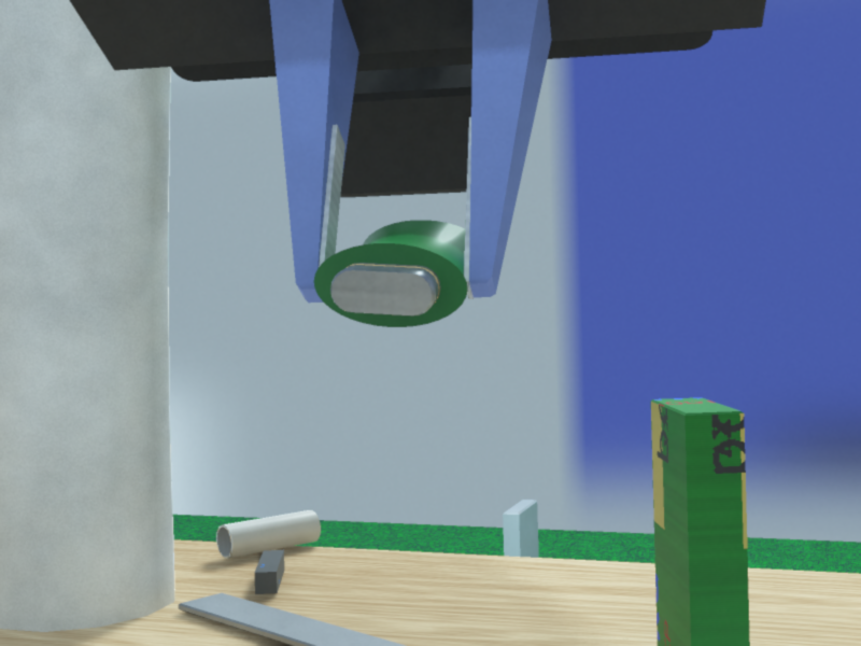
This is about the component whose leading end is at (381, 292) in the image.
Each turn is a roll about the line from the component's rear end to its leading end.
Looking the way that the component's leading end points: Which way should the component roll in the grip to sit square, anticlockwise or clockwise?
clockwise
